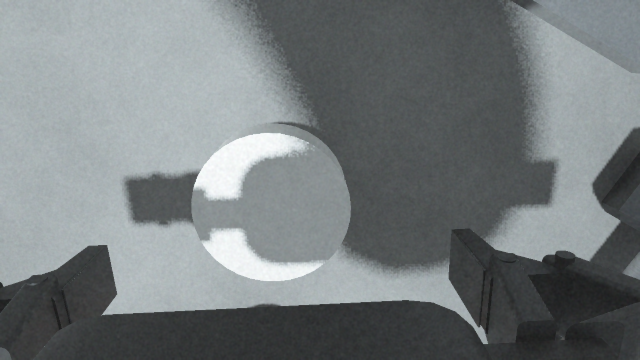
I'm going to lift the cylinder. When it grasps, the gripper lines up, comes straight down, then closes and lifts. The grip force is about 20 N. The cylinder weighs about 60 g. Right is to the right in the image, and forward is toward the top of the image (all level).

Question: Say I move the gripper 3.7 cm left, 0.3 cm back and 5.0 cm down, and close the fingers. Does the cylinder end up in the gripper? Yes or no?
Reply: No

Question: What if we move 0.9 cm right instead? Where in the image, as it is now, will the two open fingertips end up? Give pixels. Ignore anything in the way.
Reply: (143, 269) and (479, 253)

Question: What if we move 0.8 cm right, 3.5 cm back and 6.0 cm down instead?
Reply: (196, 271) and (419, 261)

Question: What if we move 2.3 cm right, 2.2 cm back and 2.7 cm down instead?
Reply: (210, 283) and (480, 271)
